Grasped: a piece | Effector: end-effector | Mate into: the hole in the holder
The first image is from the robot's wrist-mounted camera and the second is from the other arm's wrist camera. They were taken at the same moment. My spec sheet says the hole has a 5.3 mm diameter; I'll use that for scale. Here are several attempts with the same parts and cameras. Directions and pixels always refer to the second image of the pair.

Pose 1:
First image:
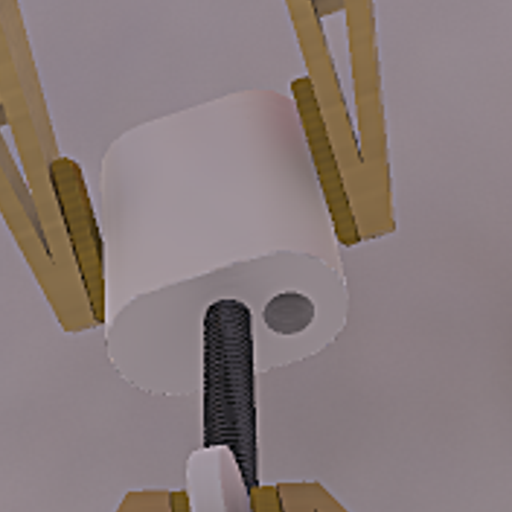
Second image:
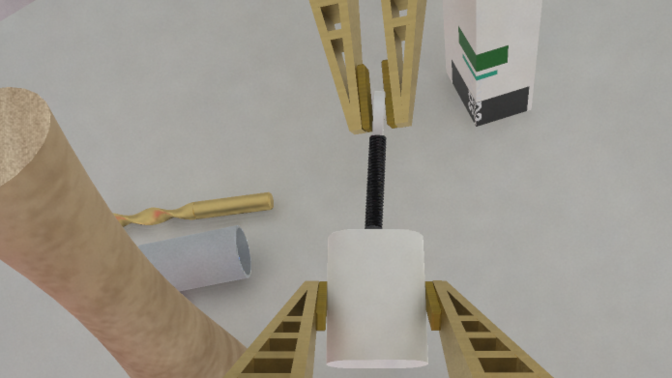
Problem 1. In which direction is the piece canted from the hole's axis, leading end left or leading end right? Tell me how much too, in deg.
left, 3°
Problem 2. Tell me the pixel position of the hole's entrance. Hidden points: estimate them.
(351, 239)
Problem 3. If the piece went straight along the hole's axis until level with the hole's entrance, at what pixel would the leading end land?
(373, 235)

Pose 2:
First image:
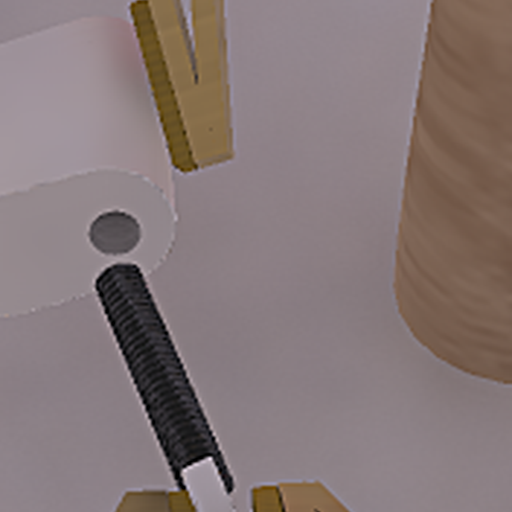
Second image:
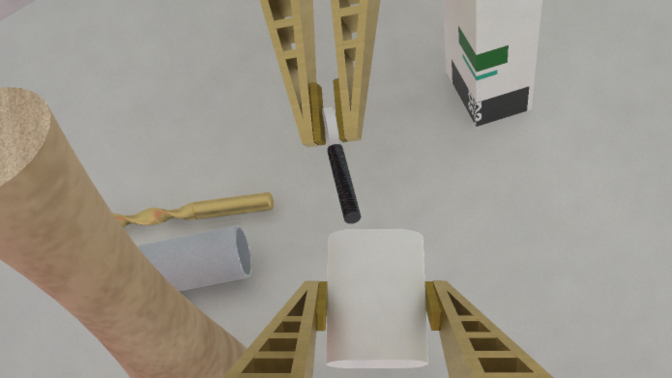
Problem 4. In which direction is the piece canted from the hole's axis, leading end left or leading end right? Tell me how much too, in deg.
right, 11°
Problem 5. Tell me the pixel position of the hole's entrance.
(351, 239)
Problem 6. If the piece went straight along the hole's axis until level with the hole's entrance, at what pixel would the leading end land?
(352, 240)

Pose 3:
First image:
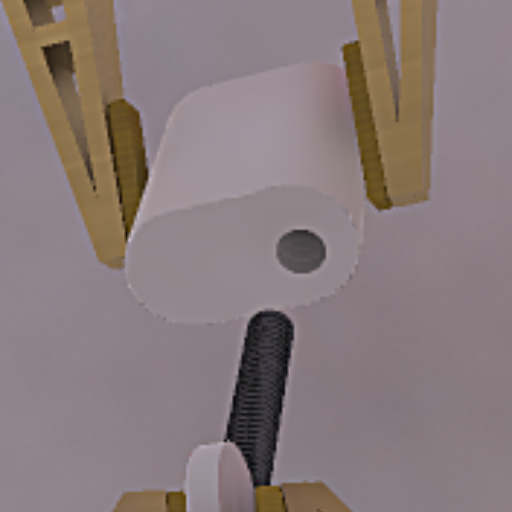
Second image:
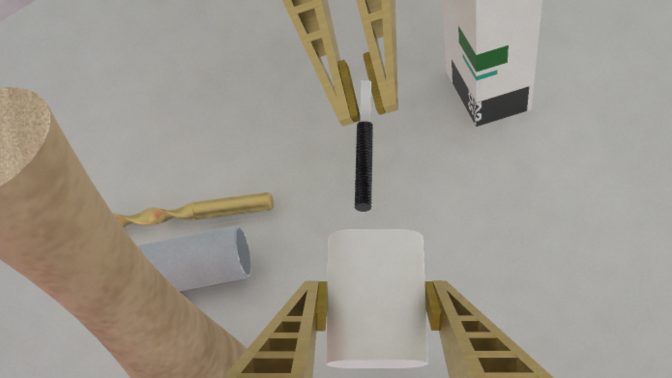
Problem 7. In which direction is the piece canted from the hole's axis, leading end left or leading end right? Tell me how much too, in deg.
left, 2°
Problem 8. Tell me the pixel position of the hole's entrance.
(351, 239)
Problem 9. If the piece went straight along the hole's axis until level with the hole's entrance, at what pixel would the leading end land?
(363, 242)

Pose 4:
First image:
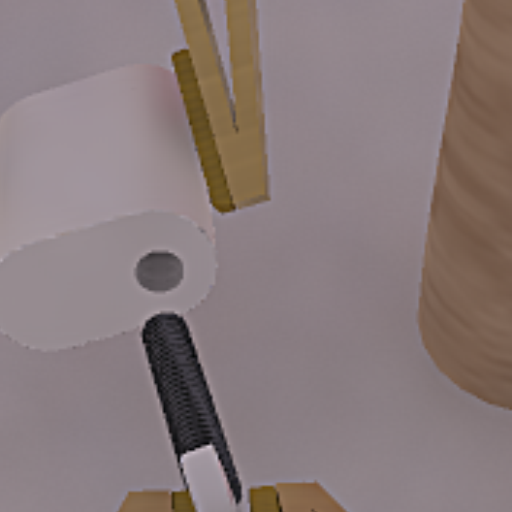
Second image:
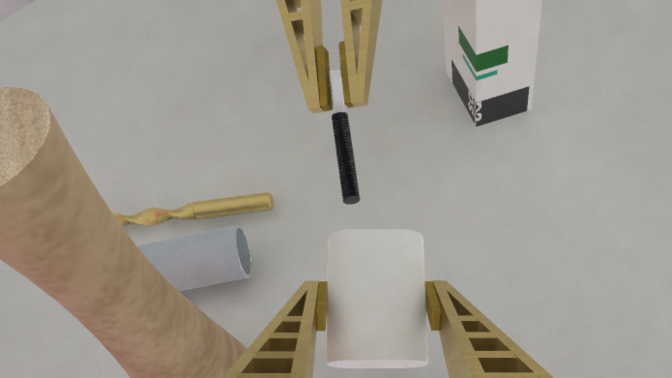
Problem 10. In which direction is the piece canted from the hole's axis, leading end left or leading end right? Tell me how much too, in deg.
right, 7°
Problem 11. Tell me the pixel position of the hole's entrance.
(351, 239)
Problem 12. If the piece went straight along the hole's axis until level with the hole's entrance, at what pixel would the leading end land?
(351, 239)

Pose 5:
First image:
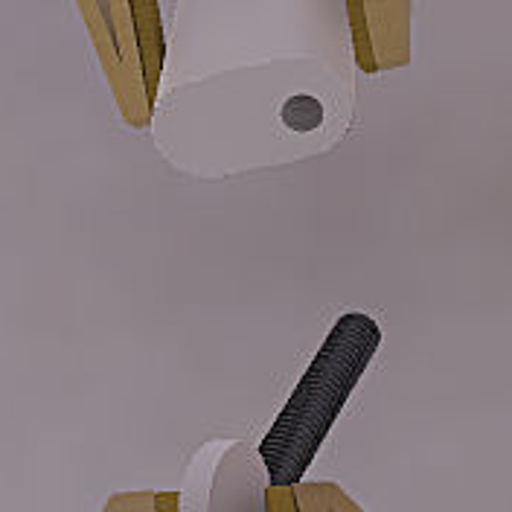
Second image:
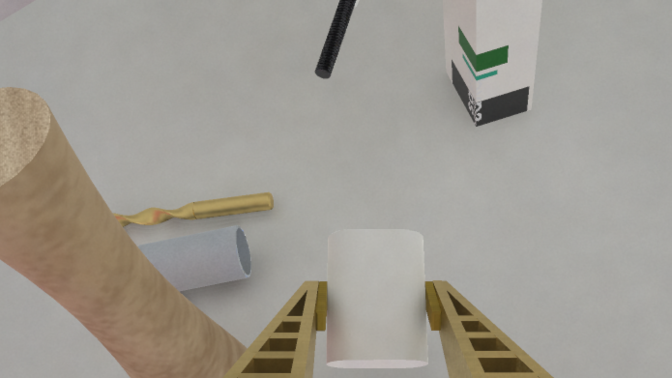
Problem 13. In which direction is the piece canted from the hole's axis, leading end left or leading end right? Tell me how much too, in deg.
left, 17°
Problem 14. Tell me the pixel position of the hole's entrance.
(351, 239)
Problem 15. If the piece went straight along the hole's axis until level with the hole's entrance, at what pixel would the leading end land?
(319, 237)

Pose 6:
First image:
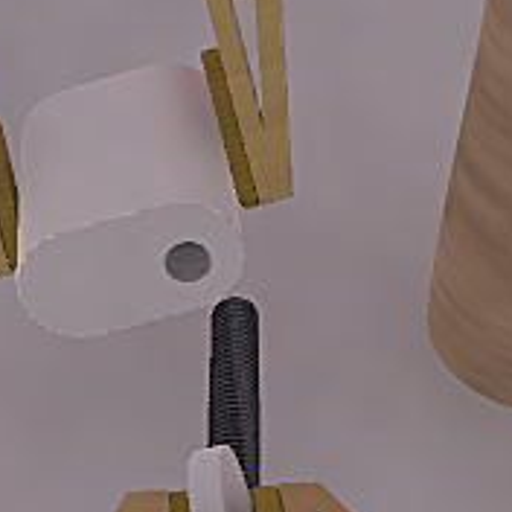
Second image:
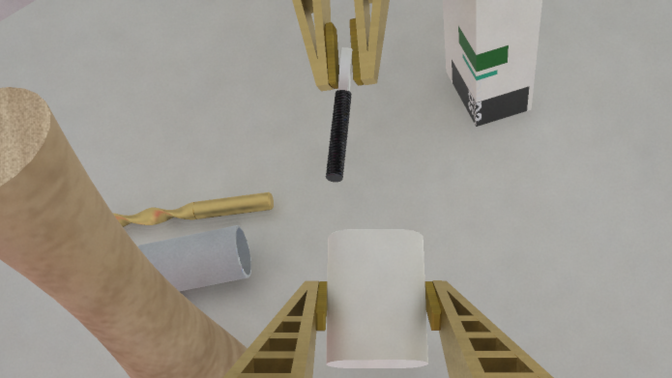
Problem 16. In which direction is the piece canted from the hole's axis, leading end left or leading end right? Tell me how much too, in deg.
left, 5°
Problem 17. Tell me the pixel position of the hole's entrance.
(351, 239)
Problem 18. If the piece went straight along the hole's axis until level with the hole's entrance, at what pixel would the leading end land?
(333, 235)
